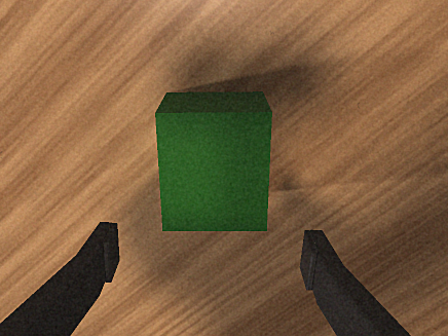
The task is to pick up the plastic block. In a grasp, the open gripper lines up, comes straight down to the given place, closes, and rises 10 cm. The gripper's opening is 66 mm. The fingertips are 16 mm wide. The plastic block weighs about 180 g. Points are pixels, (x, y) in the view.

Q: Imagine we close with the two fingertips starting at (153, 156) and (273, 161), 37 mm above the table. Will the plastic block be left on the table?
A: No.
